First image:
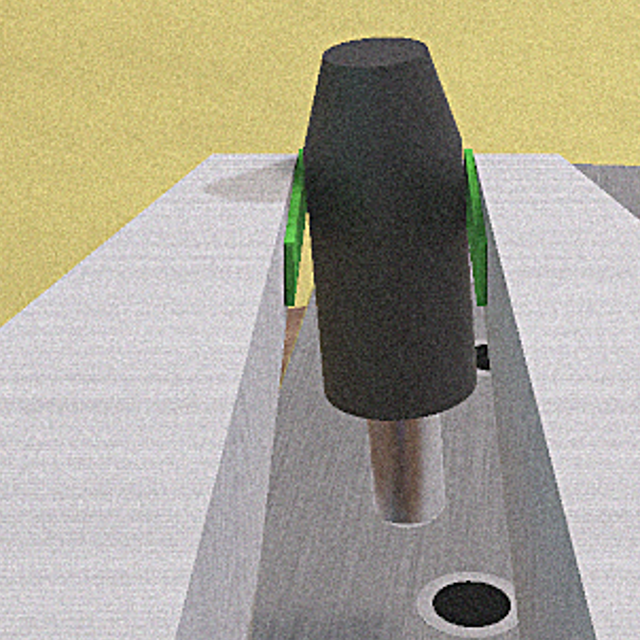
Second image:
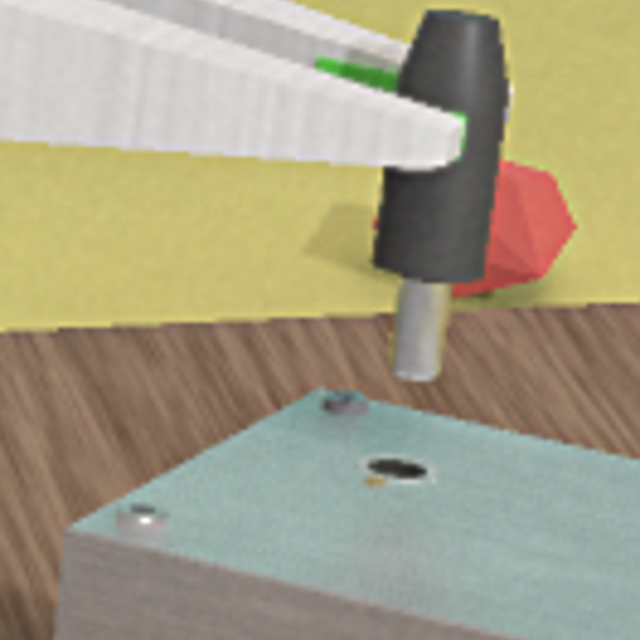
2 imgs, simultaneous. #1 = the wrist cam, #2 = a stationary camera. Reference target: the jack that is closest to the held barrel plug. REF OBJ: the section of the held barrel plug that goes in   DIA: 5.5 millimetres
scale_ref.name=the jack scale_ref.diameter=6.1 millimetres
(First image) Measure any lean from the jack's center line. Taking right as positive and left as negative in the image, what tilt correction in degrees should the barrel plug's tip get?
-4.1°
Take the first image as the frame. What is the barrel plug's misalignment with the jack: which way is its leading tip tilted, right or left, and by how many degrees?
Right, 4.1 degrees
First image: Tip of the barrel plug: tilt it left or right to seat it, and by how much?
Left by 4.1°
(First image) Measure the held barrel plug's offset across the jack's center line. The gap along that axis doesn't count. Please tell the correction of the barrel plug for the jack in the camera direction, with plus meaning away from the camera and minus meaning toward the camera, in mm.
+1 mm
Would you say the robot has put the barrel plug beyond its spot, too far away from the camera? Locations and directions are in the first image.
No
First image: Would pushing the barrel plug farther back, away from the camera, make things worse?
No
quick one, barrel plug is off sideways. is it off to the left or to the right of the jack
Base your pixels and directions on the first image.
to the left
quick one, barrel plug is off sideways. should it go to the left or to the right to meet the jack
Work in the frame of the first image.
to the right
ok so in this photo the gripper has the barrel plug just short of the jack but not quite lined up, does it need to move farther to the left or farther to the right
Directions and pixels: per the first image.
farther to the right
